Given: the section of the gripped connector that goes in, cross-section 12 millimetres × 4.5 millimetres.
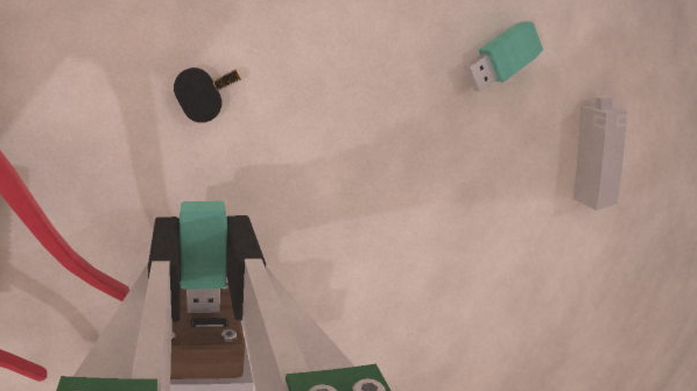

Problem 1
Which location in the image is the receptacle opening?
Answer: (209, 322)
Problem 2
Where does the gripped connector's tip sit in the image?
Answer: (203, 310)
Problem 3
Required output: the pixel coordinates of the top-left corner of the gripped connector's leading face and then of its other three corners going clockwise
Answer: (187, 307), (219, 306), (219, 313), (187, 313)
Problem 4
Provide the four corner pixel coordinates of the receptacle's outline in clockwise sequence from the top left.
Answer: (192, 319), (226, 318), (227, 326), (192, 326)
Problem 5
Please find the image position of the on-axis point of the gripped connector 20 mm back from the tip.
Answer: (203, 262)
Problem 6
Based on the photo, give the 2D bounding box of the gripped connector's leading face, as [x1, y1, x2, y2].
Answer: [187, 306, 219, 313]
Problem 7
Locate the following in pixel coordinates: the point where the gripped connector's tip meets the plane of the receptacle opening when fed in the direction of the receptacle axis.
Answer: (203, 314)
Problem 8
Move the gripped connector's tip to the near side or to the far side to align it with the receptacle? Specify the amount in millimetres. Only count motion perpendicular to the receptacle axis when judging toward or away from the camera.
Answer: 5.6 mm to the near side
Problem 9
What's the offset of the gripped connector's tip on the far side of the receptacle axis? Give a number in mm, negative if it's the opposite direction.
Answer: 5.6
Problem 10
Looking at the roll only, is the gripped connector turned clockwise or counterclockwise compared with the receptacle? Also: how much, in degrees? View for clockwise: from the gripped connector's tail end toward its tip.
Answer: 0.0°
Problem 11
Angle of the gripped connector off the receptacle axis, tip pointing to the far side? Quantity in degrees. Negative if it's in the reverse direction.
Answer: 0.0
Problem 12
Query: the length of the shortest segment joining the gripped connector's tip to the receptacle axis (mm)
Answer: 6.1
